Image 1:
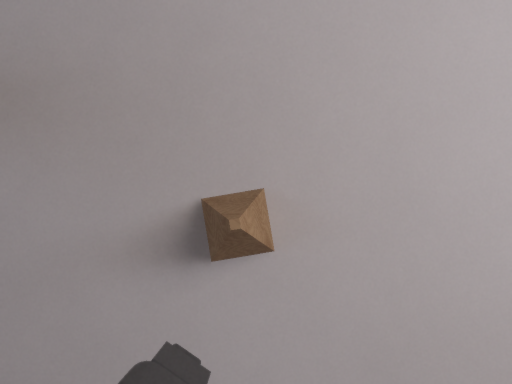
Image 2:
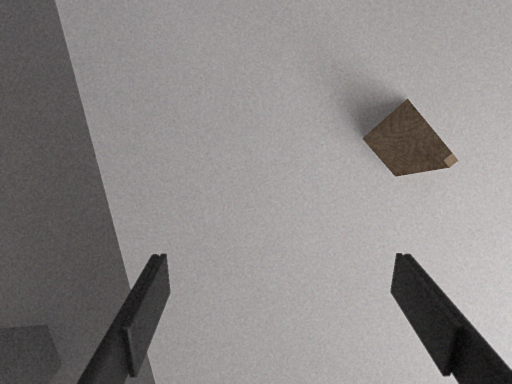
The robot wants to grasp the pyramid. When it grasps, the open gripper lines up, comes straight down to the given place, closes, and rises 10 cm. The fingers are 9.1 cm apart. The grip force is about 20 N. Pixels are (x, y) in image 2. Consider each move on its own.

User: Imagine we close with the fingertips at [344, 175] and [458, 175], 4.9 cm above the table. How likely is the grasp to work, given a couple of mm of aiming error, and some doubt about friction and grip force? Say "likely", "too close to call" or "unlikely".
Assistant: unlikely

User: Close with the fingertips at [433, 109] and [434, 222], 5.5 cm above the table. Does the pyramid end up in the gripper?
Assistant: Yes.

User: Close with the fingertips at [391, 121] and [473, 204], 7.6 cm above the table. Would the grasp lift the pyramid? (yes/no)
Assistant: yes

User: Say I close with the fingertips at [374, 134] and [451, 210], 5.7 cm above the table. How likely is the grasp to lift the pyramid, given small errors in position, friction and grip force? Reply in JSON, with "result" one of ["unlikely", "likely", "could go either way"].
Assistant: {"result": "unlikely"}

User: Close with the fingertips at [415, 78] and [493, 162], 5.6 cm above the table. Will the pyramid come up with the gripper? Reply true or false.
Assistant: false

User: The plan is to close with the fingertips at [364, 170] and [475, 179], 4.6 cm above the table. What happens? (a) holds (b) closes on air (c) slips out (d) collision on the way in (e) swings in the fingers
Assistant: c

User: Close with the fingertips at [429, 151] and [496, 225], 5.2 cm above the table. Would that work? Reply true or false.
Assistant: false

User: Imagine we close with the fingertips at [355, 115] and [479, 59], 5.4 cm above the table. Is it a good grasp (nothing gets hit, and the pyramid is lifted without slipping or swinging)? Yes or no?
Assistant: No

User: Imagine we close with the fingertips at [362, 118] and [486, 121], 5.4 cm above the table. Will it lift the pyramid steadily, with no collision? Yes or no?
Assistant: No

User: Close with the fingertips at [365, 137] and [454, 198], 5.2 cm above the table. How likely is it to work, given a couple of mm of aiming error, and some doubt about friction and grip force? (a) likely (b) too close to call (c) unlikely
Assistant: b
